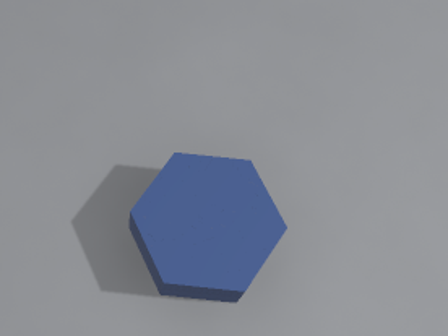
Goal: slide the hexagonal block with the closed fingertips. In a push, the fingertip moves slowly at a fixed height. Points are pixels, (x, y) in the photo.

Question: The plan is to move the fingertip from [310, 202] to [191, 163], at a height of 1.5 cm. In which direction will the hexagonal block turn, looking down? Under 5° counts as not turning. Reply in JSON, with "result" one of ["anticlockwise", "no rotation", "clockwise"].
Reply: {"result": "anticlockwise"}
